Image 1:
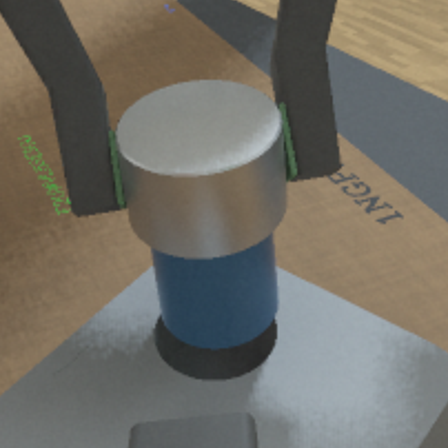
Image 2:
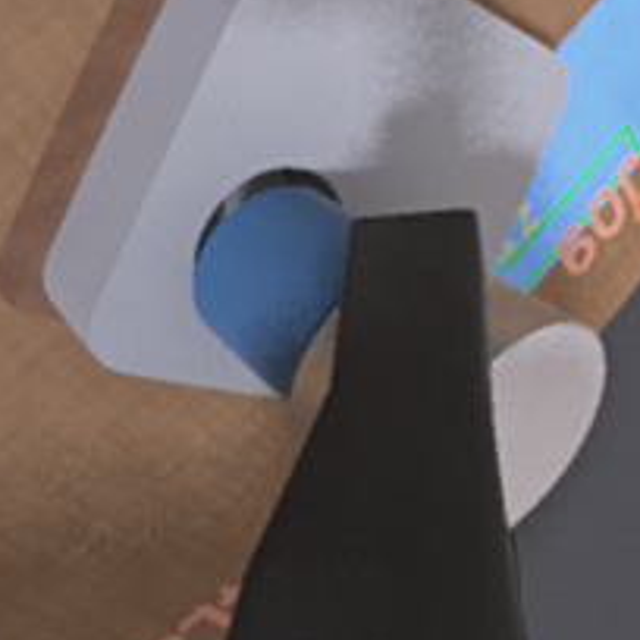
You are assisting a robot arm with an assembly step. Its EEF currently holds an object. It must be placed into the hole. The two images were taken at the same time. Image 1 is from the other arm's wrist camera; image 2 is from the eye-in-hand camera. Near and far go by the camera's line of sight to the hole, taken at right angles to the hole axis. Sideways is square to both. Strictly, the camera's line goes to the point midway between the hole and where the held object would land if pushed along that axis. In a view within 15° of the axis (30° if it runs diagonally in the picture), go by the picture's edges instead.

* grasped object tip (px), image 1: (219, 302)
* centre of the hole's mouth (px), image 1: (215, 330)
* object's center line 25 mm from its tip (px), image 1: (210, 222)
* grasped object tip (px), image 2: (271, 266)
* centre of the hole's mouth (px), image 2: (272, 249)
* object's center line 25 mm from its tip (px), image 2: (370, 345)
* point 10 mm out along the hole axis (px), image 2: (307, 275)
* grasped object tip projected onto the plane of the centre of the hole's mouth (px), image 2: (252, 252)
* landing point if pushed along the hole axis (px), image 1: (220, 318)
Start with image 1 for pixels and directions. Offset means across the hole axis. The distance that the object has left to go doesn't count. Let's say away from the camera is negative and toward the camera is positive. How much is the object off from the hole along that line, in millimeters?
-3.8 mm
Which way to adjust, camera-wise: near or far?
Near.
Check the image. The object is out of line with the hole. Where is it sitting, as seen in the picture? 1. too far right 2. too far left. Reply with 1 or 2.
1
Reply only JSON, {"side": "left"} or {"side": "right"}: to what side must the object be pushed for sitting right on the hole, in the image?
{"side": "left"}
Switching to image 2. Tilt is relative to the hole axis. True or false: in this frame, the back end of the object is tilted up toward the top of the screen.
False
